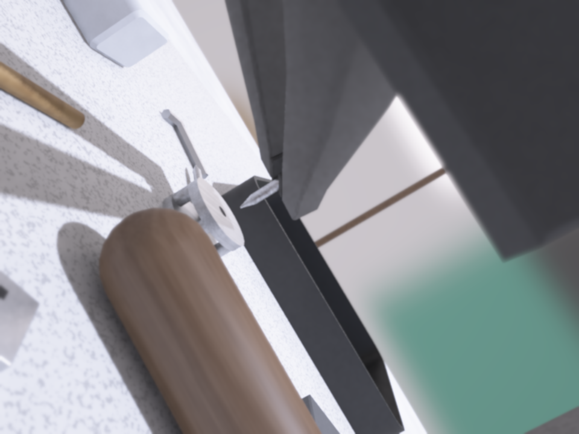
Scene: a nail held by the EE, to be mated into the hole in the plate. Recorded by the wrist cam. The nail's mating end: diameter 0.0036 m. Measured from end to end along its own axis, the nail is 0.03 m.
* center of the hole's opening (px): (222, 211)
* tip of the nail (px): (240, 207)
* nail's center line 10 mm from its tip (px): (265, 191)
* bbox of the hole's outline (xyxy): [219, 206, 226, 216]
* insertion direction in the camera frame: [-0.85, 0.51, 0.11]
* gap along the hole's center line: 6 mm
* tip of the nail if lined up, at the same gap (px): (238, 202)
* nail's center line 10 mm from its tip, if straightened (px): (265, 192)
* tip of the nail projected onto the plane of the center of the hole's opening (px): (224, 217)

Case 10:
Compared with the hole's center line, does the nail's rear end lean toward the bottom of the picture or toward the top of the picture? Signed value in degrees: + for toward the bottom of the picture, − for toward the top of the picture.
-1

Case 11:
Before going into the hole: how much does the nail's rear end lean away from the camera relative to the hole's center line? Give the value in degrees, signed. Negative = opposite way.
3

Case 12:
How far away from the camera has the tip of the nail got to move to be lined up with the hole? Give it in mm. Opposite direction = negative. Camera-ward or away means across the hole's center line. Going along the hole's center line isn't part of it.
2
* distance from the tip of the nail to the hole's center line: 3 mm
